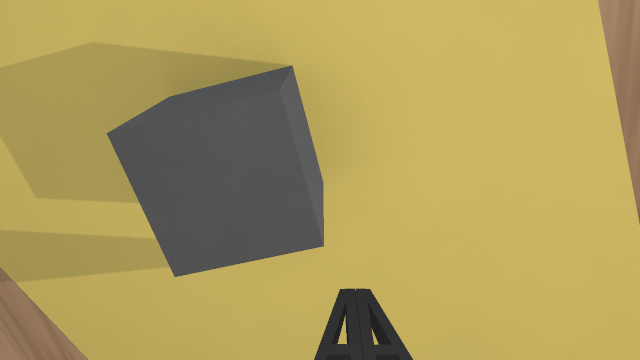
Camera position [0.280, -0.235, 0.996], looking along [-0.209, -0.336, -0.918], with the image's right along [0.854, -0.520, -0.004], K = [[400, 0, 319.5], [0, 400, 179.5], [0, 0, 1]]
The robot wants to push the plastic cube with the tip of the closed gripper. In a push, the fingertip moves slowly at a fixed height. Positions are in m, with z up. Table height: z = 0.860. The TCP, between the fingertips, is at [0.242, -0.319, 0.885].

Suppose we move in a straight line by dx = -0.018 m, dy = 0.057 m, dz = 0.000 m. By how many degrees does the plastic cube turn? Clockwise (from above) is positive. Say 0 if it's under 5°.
18
